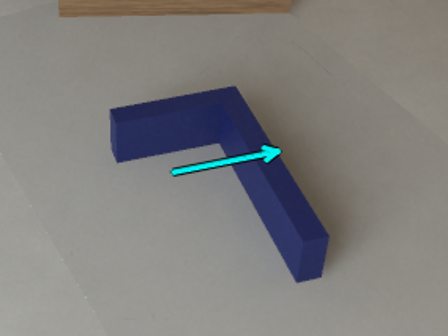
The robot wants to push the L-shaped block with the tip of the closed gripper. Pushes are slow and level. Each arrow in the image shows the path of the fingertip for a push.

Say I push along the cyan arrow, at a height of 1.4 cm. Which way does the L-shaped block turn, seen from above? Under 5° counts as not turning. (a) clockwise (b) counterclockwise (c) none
c
